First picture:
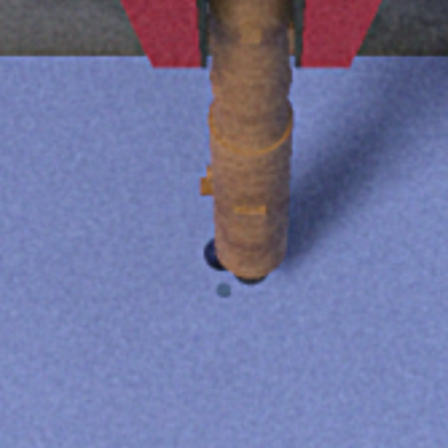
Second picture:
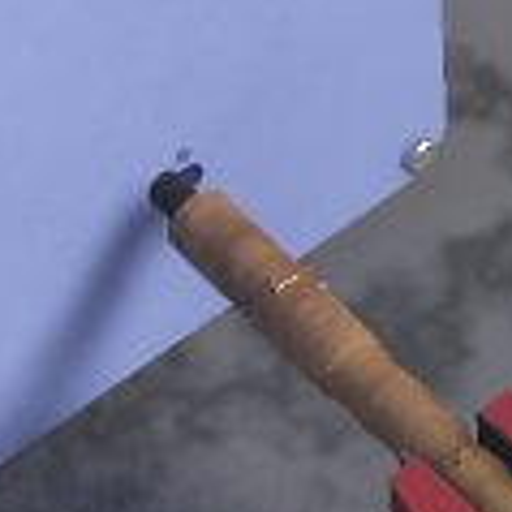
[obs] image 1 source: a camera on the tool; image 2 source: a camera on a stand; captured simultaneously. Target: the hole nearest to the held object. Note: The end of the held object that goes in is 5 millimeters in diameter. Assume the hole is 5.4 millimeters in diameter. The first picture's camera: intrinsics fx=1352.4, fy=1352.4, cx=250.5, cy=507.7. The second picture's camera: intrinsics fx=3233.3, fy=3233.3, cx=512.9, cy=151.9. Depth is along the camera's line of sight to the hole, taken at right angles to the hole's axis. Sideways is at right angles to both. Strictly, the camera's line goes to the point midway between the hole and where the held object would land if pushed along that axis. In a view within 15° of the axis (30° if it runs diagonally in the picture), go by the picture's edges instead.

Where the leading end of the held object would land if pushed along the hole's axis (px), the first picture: (250, 269)
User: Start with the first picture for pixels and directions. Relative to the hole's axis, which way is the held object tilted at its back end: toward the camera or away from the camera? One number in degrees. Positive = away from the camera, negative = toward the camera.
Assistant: 0
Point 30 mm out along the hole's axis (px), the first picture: (219, 133)
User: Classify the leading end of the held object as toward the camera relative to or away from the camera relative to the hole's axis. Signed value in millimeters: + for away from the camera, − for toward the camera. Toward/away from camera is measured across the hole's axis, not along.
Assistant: -2.6
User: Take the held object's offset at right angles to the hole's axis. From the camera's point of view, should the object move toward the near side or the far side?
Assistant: Toward the far side.
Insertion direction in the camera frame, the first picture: [0.00, 0.27, 0.96]
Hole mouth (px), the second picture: (186, 181)
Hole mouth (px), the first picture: (224, 252)
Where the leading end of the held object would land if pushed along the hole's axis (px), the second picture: (162, 184)
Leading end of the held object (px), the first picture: (250, 269)
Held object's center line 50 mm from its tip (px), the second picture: (419, 433)
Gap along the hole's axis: 0.2 mm
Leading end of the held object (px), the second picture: (162, 185)
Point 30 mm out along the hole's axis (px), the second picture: (336, 325)
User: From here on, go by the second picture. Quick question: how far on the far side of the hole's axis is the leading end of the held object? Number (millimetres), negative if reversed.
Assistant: -3.7
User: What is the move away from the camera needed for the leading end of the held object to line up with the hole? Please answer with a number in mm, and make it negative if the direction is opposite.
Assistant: 3.7
